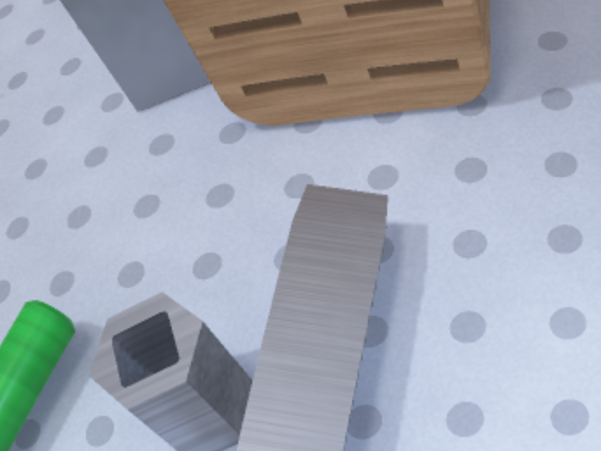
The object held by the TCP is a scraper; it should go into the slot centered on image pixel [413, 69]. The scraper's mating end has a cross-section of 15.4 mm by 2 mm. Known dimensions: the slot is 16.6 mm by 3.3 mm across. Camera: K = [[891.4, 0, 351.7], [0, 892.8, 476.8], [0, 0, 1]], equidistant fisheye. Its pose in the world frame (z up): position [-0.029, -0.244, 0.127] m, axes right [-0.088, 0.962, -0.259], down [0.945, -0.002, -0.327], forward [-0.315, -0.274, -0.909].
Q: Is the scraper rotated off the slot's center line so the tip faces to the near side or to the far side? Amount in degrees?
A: 1° to the near side

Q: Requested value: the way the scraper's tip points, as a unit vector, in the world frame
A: [-1.00, 0.09, 0.00]

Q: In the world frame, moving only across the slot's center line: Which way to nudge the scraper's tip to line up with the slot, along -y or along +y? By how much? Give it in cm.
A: 1.0 cm +y

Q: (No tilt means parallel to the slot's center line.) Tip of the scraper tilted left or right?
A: Right

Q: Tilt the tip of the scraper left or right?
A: Left

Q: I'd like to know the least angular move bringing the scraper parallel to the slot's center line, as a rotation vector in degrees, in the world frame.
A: [0, 0, 5]

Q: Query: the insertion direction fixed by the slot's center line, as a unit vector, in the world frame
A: [-1.00, 0.00, 0.00]

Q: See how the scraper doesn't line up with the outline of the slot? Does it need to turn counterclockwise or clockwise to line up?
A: counterclockwise

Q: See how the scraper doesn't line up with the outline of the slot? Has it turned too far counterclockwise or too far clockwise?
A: clockwise

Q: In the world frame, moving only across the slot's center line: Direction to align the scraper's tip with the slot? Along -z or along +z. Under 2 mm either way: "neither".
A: neither

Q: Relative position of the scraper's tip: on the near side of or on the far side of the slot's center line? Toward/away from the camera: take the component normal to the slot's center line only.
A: far side

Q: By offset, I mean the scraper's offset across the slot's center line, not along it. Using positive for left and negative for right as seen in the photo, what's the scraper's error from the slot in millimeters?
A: +9 mm

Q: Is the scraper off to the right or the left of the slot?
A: It's off to the left.
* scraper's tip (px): [347, 191]
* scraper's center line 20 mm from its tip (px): [324, 292]
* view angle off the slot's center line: 45°
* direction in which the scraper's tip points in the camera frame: [0.18, -0.94, 0.29]
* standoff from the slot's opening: 2.7 cm
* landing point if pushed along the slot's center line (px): [360, 76]
